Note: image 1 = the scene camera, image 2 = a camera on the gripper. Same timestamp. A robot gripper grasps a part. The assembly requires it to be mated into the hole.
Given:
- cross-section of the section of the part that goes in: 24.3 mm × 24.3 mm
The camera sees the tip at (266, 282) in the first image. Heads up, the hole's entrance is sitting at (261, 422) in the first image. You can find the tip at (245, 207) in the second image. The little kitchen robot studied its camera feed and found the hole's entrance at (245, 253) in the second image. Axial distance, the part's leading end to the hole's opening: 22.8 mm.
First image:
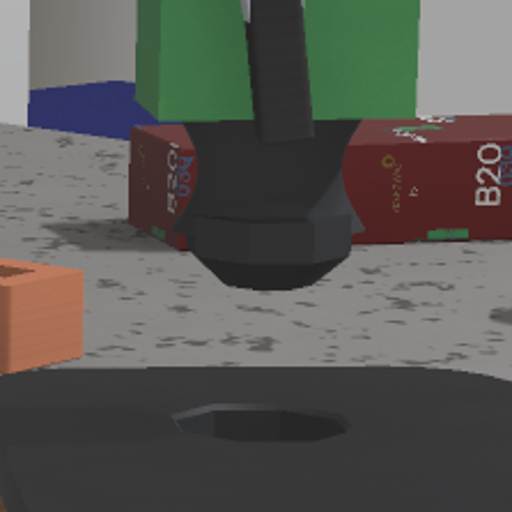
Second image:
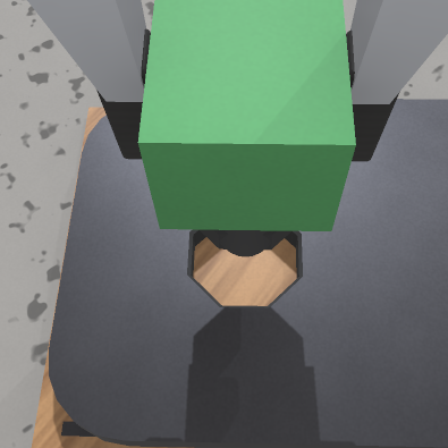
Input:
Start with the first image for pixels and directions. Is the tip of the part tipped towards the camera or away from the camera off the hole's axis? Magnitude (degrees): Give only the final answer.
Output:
0 degrees
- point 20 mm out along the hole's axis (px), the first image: (265, 300)
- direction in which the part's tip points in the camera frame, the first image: [0.02, 0.98, 0.20]
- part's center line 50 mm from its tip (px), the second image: (248, 32)
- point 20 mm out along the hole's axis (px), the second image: (245, 214)
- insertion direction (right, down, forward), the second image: [0.01, 0.48, 0.87]
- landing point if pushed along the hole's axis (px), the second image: (245, 253)
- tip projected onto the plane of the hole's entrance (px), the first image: (261, 422)
